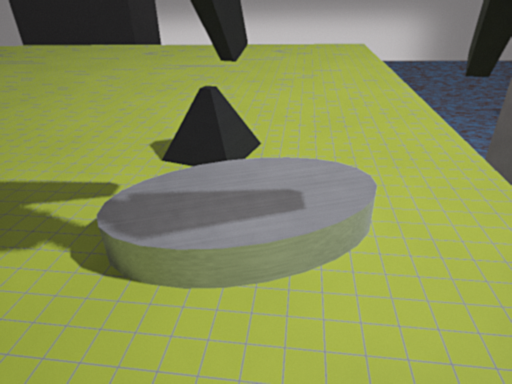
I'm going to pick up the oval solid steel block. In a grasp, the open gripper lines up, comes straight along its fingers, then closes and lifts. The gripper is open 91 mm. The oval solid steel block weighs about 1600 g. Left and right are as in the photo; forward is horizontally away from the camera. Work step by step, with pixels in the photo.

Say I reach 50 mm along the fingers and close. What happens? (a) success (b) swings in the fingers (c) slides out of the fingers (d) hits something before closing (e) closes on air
Open fingertips: [262, 132] and [438, 158]
Their height above the table: 41 mm
Way in: clear.
Between the pads: nothing. They close 18 mm short of it.
Answer: e
